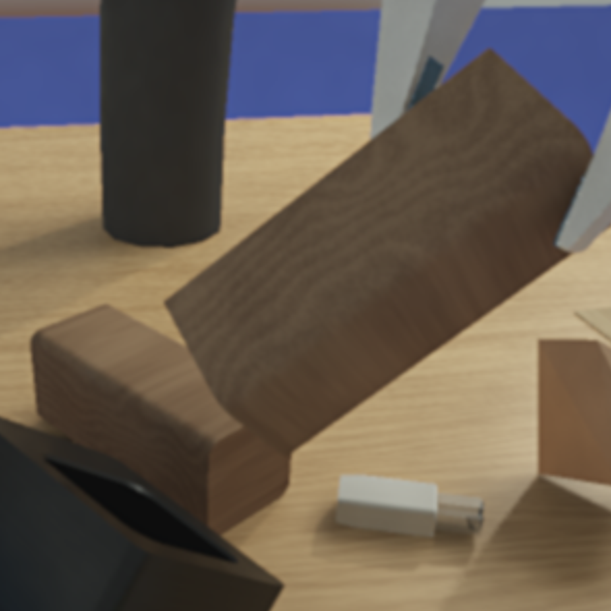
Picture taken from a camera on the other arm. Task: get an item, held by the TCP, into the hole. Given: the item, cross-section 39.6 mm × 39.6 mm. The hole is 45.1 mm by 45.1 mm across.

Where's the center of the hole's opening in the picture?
[140, 508]
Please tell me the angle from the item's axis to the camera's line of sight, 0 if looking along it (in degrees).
80°
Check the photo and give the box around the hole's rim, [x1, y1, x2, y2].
[32, 449, 245, 565]
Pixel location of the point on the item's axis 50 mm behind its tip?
[386, 260]
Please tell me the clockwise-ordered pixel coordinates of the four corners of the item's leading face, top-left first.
[158, 294], [231, 357], [291, 462], [219, 408]
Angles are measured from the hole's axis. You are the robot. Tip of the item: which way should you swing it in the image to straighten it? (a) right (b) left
a
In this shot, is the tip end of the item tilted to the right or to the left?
It's tilted to the left.
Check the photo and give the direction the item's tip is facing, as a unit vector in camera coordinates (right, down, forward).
[-0.78, 0.58, 0.21]
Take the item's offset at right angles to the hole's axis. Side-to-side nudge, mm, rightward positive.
-3 mm
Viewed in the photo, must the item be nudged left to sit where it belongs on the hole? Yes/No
Yes
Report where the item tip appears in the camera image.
[226, 379]
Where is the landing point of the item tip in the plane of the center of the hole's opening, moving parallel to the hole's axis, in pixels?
[149, 514]
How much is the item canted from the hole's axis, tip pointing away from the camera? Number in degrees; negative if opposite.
10
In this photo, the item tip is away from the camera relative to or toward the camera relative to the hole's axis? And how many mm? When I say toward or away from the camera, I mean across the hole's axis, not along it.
Can't tell exactly from this view: somewhere between 5 mm toward and 8 mm away. I'd look again from closer, or from another side.
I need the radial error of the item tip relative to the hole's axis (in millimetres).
4 mm
